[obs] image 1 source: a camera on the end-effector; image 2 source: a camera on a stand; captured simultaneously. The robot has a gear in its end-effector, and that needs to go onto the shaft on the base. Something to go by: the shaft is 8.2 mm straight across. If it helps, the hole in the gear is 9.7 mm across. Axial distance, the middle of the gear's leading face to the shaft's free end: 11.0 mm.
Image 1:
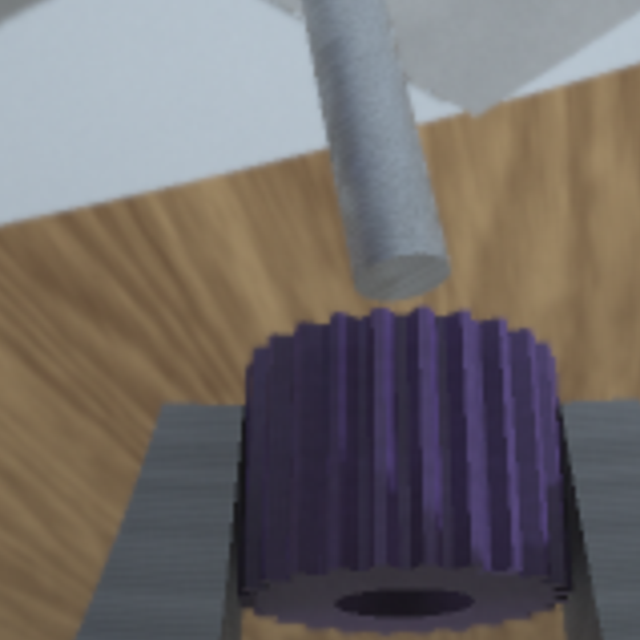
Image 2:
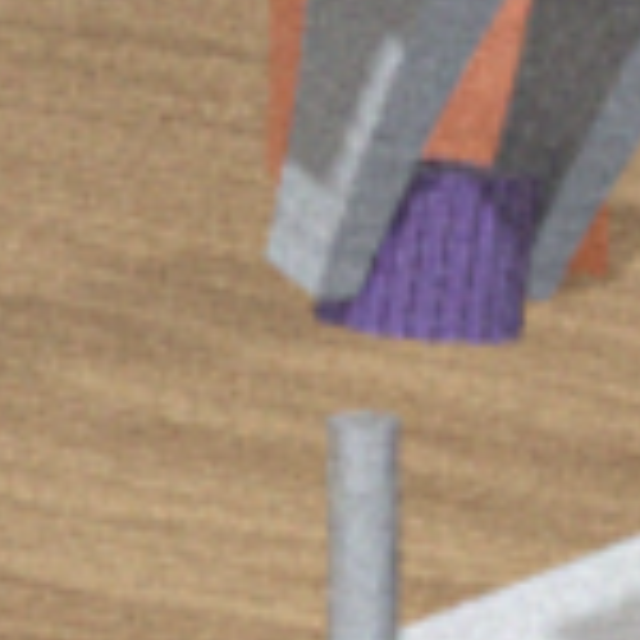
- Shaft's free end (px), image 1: [403, 278]
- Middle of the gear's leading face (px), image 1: [401, 371]
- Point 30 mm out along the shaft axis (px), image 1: [479, 623]
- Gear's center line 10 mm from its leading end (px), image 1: [403, 497]
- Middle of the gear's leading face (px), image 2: [417, 328]
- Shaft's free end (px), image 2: [364, 420]
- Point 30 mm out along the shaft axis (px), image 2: [366, 153]
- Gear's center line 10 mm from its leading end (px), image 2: [429, 237]
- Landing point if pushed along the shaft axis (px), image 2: [416, 426]
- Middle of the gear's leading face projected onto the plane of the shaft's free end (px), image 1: [375, 247]

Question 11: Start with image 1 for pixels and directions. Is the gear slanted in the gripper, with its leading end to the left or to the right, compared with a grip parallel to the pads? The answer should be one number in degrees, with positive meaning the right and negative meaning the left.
0.0

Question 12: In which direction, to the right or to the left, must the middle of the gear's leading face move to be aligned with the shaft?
Right

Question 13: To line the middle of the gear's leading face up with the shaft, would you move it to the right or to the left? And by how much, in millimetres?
1.7 mm right

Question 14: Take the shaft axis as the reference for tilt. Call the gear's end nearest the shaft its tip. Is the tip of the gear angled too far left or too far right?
Too far right

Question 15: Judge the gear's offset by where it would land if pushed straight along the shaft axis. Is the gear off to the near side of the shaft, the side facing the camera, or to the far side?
near

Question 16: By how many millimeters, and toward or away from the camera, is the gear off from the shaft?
6.3 mm toward the camera.

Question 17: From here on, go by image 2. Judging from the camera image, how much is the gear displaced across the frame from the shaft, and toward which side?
5.8 mm toward the right

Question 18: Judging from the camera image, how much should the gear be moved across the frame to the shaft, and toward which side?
5.8 mm toward the left
